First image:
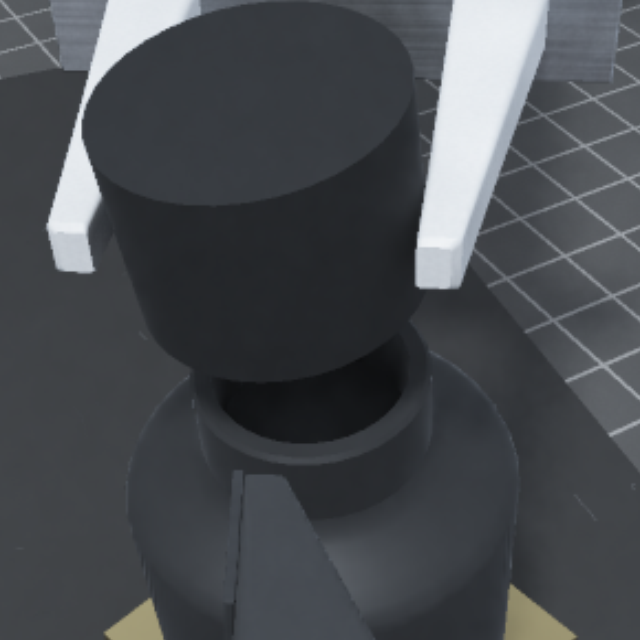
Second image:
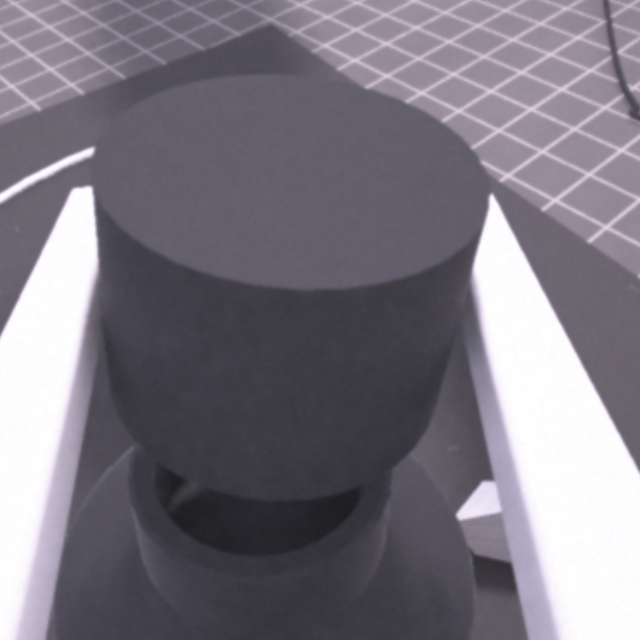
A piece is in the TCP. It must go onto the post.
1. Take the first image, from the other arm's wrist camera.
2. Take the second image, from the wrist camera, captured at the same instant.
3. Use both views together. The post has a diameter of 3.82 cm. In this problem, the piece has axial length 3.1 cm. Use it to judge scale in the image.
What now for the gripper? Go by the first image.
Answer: Swing the piece's back end 5° right, pivoting on its leading end. Move the piece 2 mm right. Then push it straight on.
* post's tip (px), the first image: (309, 366)
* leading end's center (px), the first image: (284, 275)
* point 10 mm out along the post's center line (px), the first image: (305, 321)
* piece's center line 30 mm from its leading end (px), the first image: (246, 99)
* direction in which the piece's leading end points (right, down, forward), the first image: [0.16, 0.62, 0.77]
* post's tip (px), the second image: (260, 456)
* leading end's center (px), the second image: (274, 361)
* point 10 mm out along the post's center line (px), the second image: (258, 410)
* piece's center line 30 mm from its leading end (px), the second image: (292, 165)
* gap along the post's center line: 19 mm
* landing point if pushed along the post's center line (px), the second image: (276, 455)
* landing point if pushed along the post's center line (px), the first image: (295, 366)

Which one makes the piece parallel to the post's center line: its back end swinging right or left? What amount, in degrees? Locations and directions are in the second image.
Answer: left, 5°

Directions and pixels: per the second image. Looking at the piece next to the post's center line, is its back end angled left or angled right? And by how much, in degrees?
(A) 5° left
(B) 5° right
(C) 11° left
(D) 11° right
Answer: B
